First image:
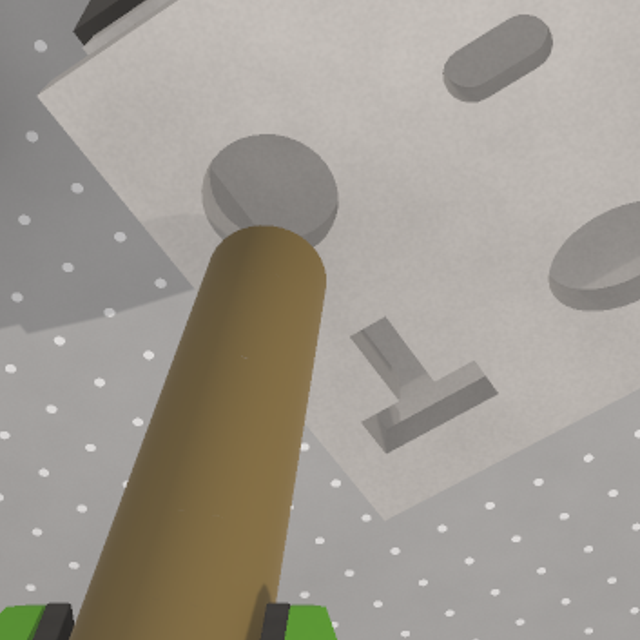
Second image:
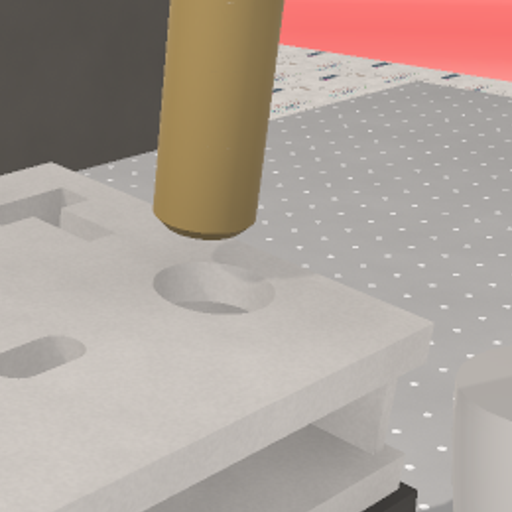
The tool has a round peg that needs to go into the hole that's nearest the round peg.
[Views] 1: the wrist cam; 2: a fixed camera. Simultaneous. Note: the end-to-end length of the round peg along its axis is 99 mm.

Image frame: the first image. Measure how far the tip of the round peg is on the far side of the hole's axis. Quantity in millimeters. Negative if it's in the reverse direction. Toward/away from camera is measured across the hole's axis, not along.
8.6

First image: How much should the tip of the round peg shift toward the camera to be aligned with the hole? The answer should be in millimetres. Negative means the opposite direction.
8.6

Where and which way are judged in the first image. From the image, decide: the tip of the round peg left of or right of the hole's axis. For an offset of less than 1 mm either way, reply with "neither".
right

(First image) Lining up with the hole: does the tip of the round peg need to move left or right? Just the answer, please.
left
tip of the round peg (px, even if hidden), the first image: [268, 273]
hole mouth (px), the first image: [270, 198]
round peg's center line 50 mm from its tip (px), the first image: [215, 476]
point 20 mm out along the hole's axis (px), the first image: [253, 255]
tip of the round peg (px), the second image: [203, 224]
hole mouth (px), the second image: [214, 287]
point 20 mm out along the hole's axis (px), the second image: [227, 173]
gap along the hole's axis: 7.7 mm
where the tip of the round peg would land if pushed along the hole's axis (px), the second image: [198, 265]
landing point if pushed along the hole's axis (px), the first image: [274, 251]
